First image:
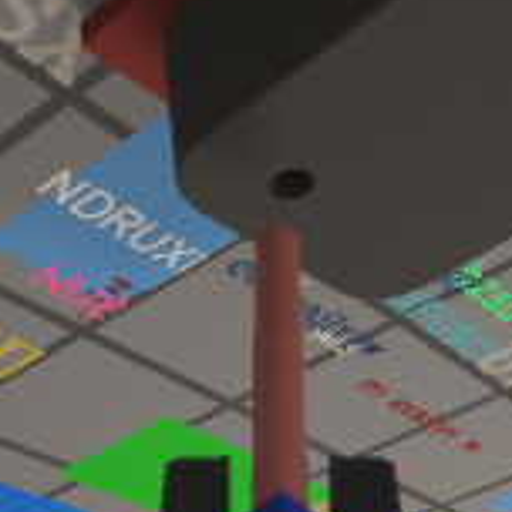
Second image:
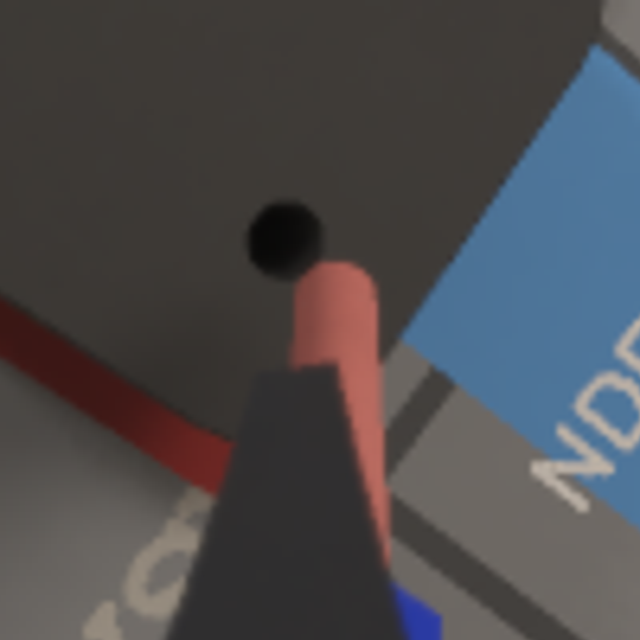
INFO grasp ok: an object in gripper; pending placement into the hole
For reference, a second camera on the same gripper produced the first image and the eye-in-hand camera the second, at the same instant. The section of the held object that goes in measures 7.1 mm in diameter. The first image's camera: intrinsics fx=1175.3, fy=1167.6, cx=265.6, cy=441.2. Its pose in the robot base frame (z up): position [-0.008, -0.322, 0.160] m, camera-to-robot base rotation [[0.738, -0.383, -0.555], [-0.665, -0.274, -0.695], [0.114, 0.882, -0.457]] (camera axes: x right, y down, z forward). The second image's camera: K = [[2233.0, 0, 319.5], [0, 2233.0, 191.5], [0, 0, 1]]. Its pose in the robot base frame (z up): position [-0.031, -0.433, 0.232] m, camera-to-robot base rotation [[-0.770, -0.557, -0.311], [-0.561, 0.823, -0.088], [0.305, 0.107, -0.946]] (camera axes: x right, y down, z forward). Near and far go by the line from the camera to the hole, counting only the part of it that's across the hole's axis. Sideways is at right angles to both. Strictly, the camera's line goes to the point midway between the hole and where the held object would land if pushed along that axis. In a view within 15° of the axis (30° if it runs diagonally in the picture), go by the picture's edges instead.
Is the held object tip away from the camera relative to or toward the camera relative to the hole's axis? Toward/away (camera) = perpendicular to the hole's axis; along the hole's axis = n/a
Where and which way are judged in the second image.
Away
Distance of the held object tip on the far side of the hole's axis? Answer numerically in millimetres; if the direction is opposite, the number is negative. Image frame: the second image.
3
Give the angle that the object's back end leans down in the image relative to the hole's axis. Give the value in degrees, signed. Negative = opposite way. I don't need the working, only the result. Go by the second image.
16.9
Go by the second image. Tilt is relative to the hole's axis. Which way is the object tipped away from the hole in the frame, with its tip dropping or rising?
rising
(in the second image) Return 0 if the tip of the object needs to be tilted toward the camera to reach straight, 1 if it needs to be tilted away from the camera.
0
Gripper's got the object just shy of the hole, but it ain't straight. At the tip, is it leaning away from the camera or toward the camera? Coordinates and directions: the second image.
Away
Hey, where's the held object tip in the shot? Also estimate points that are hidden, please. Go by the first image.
(276, 243)
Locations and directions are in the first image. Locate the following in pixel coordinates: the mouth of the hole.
(292, 184)
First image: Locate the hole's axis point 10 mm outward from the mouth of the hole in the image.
(299, 233)
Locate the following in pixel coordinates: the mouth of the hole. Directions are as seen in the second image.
(285, 240)
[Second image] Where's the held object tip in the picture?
(335, 297)
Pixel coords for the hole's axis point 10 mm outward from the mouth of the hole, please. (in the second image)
(318, 255)
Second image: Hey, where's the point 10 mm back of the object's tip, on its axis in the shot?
(335, 337)
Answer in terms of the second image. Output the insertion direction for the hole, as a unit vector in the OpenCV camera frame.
[-0.30, -0.11, 0.95]
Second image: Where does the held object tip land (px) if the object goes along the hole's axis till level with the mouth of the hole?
(297, 279)
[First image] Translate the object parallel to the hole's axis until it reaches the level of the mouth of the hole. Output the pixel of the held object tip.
(268, 188)
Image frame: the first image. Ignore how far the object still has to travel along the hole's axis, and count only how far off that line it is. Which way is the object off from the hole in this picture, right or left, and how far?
Left, 4 mm
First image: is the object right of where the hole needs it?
no
